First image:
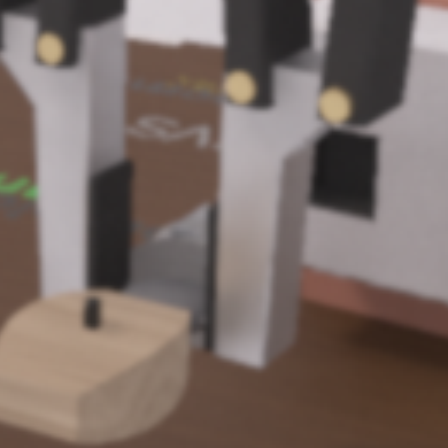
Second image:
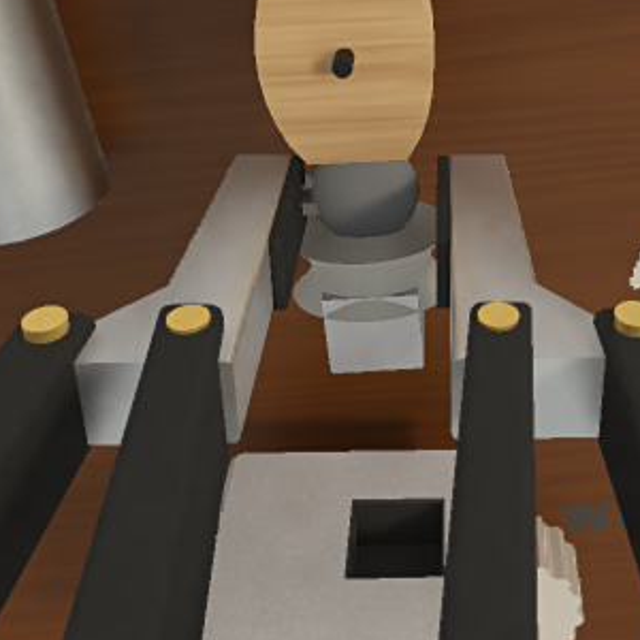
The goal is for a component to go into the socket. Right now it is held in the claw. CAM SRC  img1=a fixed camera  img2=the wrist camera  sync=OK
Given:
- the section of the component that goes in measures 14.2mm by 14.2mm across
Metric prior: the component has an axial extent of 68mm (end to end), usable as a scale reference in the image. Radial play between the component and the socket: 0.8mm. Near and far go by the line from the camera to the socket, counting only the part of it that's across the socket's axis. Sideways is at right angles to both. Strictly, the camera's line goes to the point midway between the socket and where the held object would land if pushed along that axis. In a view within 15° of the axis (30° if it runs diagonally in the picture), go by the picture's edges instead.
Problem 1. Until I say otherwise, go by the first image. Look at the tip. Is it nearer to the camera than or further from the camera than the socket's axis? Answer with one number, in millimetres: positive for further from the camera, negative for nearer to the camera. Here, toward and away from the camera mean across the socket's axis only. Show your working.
The first image: tip at [243, 251], socket at [337, 170]
The second image: tip at [380, 341], socket at [396, 536]
Let g be the gap along the axis, d the offset away from the first image's camera, and s the offset downward in the first image
s ≈ 3.1 mm
In the first image it looks 20.7 mm out along the axis: 0.51 g + 0.86 d - 0.01 s = 20.7
In the second image it looks -2.0 mm across the axis (right is positive): 0.8 d - 0.6 s = -2.0
Solving: g = 40.9 mm, d = -0.2 mm
Answer: -0.2

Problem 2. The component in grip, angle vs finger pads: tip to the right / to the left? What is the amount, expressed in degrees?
left, 4°

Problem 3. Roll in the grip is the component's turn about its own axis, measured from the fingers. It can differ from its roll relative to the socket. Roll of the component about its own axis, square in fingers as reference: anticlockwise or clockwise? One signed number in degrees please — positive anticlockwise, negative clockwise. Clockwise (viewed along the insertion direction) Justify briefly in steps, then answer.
Across its tip, its midline runs from [242, 288] to [245, 213]
Square in the fingers, that would run from [242, 288] to [245, 213]
So it's rolled about 0°
Answer: 0

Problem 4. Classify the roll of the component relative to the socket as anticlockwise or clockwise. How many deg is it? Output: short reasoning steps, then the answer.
Across its tip, its midline runs from [242, 288] to [245, 213]
Matched to the socket, that would run from [242, 288] to [245, 213]
So it's rolled about 0°
Answer: 0°

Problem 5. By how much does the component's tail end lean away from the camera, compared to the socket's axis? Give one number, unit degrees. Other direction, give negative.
-3

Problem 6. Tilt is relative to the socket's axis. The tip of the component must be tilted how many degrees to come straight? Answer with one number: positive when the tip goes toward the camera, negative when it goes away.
+3°

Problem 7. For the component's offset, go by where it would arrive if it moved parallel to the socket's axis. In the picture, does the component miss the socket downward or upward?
It misses downward in the picture.

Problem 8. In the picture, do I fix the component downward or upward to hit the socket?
Fix it upward in the picture.

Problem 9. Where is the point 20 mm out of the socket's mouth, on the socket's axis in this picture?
[288, 201]

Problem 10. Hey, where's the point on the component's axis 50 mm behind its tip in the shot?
[99, 357]

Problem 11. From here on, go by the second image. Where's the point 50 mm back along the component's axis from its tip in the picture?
[349, 56]

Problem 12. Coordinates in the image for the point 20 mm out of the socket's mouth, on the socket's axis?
[394, 449]

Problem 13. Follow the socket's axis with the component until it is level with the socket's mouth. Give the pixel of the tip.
[385, 526]

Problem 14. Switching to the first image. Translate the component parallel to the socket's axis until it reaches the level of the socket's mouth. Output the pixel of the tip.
[346, 183]

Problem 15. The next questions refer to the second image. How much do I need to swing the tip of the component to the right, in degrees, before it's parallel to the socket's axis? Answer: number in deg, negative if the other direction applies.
-4

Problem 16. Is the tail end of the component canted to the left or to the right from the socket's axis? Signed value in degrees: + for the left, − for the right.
+4
